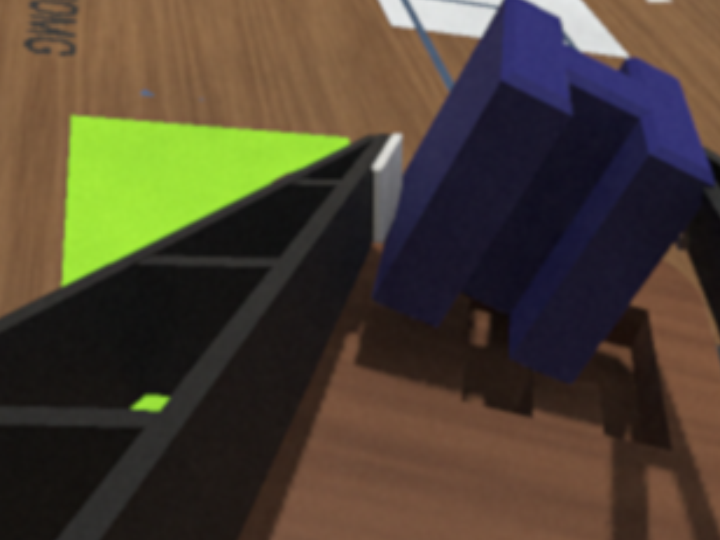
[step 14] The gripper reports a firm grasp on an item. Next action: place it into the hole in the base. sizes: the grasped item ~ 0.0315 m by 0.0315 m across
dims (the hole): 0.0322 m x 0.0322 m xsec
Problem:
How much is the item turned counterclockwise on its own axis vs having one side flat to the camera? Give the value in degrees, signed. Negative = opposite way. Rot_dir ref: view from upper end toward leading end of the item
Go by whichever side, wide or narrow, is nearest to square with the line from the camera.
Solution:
17
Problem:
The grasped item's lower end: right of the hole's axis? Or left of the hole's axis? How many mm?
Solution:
left, 17 mm
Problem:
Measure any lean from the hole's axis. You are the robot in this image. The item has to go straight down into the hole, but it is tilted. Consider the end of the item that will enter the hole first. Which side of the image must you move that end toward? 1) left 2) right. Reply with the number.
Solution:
2
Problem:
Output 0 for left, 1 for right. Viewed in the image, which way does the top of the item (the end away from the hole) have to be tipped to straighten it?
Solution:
0
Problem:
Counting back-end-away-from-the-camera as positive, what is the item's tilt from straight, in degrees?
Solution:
4 degrees
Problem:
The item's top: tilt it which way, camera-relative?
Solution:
Toward the camera.
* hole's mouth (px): (564, 350)
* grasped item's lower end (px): (474, 281)
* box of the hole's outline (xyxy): [461, 269, 669, 446]
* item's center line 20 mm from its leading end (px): (537, 183)
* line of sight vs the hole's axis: 52°
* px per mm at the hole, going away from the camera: 4.0
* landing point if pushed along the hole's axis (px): (462, 316)
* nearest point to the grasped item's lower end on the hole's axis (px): (579, 316)
